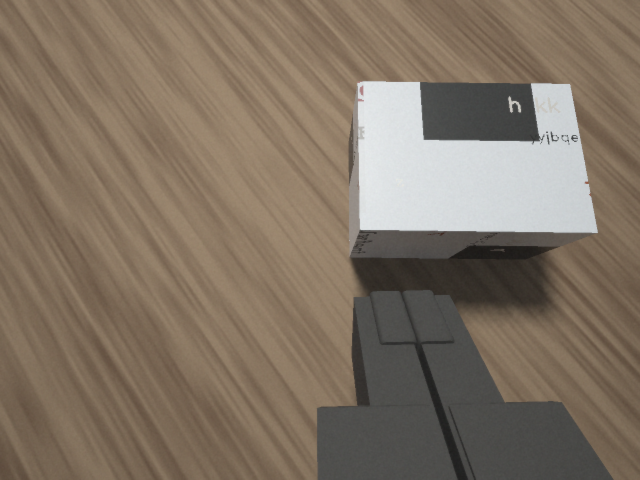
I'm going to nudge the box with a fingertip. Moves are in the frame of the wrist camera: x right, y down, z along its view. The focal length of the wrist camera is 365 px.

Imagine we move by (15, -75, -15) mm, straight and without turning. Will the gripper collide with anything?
No.

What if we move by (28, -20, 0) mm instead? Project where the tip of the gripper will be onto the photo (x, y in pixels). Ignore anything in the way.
(489, 258)

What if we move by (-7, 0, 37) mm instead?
(360, 303)

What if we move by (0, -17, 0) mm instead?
(397, 270)

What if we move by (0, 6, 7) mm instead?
(392, 338)

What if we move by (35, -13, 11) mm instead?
(495, 277)

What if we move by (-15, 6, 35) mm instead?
(341, 318)
